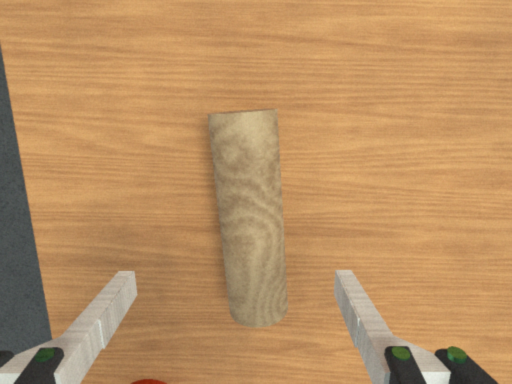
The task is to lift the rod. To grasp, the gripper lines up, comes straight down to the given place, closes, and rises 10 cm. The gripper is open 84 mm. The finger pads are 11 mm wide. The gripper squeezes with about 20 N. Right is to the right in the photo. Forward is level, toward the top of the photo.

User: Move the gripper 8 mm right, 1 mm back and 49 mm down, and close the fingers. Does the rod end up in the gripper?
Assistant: No
